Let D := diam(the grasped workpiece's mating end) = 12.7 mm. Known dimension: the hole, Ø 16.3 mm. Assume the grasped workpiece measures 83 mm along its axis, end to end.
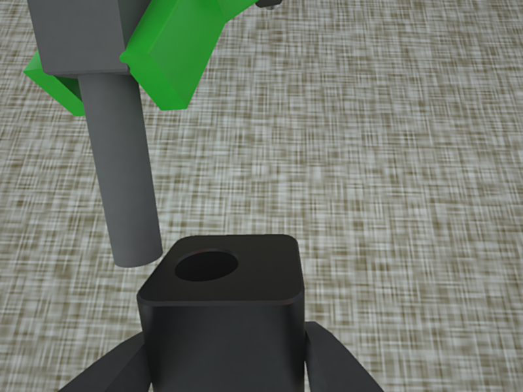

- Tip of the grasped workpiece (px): (139, 256)
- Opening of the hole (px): (206, 263)
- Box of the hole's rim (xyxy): [174, 249, 237, 280]
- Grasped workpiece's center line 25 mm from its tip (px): (124, 167)
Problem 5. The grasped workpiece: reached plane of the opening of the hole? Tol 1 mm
Yes
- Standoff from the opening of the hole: 0 mm
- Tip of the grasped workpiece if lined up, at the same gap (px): (206, 262)
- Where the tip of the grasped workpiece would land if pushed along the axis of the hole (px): (139, 256)
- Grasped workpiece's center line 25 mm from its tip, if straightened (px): (124, 167)
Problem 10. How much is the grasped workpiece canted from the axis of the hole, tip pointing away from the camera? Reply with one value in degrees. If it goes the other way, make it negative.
0.0
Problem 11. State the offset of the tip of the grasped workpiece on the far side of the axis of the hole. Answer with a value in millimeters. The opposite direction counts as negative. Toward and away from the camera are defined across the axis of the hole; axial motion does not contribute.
11
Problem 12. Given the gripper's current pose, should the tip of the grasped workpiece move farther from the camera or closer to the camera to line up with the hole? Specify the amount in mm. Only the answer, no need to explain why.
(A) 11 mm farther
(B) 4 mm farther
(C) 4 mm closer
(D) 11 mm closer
D
